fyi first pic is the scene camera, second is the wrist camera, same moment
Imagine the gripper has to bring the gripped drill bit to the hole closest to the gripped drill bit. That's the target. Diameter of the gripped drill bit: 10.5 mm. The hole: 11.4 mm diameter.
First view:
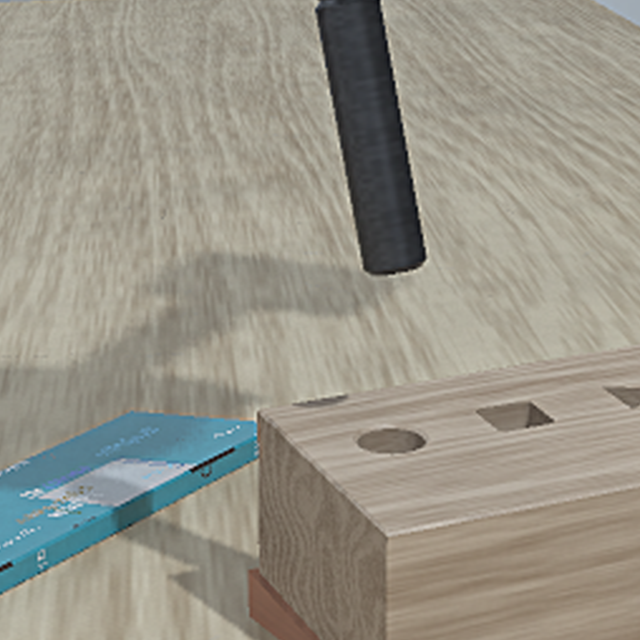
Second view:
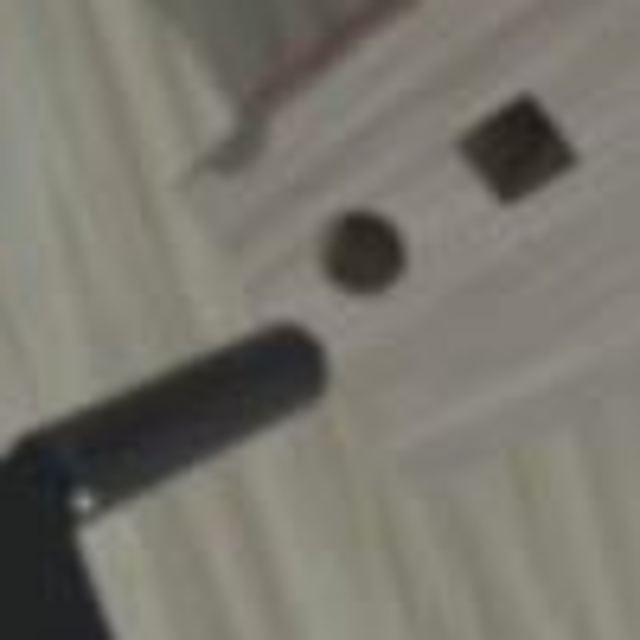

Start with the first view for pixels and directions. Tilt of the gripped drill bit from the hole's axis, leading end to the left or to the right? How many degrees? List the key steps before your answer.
Leading end at (396, 270)
30 mm back along its center line: (362, 87)
If it were straight, that would be at (397, 91)
The difference has a component of 35.3 px to the left
At about 6.31 px/mm, that's 35.3 / 6.31 = 5.6 mm
Its rear end leans asin(5.6 / 30) = 11° that way, so its leading end points to the right
=> right, 11°
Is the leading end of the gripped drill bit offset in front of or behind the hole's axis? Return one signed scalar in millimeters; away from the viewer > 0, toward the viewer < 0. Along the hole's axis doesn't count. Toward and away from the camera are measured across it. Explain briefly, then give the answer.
The first view: leading end at (396, 270), hole at (391, 438)
The second view: leading end at (293, 364), hole at (359, 254)
Let g be the gap along the axis, d the offset away from the first view's camera, and s the offset to the right in the first view
s ≈ 0.7 mm
In the first view it looks 27.1 mm out along the axis: 0.92 g + 0.4 d = 27.1
In the second view it looks 13.9 mm out along the axis: 0.46 g - 0.63 d - 0.62 s = 13.9
Solving: g = 29.9 mm, d = -0.9 mm
=> -0.9
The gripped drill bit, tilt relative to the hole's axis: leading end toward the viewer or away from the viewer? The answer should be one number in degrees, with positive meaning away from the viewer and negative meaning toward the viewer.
-13
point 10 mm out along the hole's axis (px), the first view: (391, 382)
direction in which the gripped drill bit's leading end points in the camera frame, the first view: [0.17, 0.98, 0.14]
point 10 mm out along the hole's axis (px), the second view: (336, 286)
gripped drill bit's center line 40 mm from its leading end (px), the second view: (70, 472)
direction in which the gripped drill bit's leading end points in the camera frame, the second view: [0.68, -0.29, 0.67]
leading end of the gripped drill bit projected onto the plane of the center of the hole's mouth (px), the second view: (365, 258)
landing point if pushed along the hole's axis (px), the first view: (395, 440)
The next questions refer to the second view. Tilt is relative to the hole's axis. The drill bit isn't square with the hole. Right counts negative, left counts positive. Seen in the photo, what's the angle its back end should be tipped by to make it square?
-15°
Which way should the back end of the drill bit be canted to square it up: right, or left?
It should be canted right.
